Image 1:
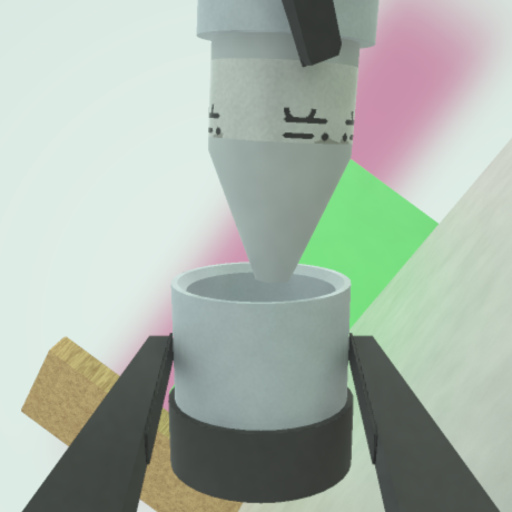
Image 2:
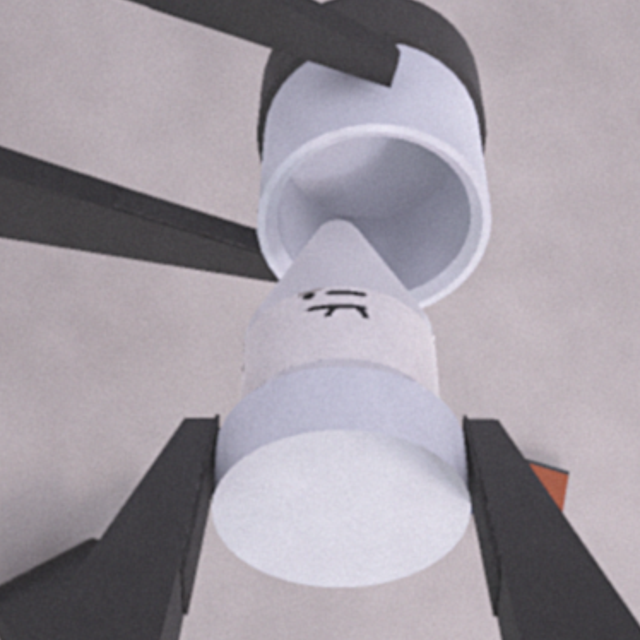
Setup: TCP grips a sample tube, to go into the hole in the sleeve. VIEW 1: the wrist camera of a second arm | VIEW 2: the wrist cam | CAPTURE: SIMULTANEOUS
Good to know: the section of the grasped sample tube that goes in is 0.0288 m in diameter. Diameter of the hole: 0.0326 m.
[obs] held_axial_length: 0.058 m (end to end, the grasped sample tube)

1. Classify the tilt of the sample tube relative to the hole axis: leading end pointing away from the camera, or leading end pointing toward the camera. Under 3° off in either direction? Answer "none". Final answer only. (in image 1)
none
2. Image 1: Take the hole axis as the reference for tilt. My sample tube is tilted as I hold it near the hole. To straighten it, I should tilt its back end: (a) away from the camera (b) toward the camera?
b
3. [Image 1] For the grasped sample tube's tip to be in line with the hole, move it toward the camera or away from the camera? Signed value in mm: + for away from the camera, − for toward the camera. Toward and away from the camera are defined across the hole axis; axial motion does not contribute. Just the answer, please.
5.5
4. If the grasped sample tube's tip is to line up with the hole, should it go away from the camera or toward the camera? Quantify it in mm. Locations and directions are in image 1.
Away, 5.5 mm
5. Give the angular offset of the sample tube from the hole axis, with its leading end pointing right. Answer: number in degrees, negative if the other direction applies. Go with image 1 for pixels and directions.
-3
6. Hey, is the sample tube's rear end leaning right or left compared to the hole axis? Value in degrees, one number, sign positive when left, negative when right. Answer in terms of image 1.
-3
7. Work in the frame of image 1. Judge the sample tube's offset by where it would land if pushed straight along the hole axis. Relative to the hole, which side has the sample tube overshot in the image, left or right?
Right
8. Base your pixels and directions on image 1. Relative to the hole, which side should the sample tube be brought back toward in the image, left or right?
Left
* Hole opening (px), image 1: x=260, y=280
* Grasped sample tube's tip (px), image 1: x=272, y=279
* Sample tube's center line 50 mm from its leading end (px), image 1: x=286, y=24
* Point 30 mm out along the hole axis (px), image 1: x=260, y=138
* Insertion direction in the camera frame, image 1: [0.00, 0.96, 0.29]
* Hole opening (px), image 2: x=373, y=227
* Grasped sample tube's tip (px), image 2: x=337, y=237
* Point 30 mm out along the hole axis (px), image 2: x=377, y=346
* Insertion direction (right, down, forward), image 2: [0.01, -0.71, 0.70]
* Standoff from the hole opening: 1.6 mm
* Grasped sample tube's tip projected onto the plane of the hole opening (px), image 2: x=337, y=231
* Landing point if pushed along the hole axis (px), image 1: x=272, y=286
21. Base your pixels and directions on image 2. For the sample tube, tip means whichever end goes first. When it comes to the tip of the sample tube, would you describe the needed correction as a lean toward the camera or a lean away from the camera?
Away
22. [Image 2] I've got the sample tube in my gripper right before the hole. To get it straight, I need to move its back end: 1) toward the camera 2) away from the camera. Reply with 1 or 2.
1
